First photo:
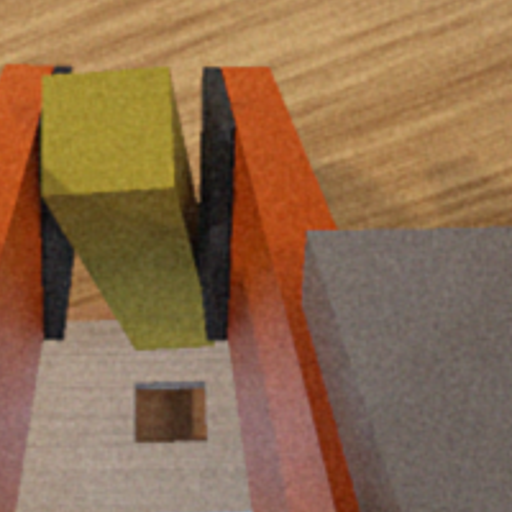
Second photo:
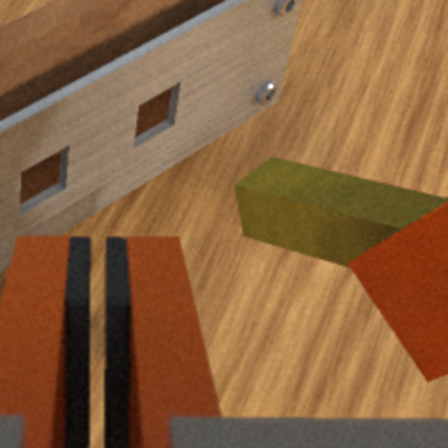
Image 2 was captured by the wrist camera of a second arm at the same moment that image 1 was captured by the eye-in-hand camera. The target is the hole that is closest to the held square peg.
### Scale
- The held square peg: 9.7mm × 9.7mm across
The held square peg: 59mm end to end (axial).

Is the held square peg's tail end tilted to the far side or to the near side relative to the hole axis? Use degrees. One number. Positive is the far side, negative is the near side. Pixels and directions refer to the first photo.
-23
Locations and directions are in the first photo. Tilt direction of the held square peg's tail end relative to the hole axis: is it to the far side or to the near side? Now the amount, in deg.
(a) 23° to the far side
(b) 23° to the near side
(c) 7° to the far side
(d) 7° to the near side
b
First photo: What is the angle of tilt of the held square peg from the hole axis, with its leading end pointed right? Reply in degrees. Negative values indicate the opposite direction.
5
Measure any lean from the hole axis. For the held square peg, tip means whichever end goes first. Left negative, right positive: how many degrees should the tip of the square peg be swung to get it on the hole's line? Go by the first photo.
-5°
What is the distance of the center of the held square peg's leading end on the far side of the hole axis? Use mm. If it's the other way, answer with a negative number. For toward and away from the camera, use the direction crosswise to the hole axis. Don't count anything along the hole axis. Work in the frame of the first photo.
0
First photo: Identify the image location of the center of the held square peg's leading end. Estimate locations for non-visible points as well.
[173, 310]
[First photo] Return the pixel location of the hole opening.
[170, 411]
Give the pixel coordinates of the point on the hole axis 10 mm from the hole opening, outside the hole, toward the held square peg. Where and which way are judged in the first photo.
[169, 372]
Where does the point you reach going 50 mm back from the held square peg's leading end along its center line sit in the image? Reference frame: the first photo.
[121, 169]
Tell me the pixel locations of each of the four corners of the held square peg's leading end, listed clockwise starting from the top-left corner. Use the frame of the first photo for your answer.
[133, 274], [211, 269], [215, 346], [135, 351]
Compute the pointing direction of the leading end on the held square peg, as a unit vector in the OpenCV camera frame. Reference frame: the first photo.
[0.12, 0.44, 0.89]
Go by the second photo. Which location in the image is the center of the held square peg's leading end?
[257, 196]
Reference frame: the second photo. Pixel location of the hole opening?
[157, 115]
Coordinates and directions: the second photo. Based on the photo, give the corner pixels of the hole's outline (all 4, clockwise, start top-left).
[138, 105], [181, 81], [174, 124], [133, 148]
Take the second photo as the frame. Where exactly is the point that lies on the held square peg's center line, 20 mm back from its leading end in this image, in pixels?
[362, 224]
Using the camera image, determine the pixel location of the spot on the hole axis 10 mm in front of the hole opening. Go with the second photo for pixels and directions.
[198, 147]
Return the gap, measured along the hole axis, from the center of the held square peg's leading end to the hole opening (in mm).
24 mm
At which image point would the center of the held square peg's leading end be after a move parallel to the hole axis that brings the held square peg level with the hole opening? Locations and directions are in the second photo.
[154, 117]
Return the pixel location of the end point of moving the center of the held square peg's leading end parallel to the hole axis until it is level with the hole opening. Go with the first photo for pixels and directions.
[175, 411]
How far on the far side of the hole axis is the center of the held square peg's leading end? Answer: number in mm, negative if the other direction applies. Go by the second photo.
0
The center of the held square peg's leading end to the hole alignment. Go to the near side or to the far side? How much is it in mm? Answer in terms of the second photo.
0 mm
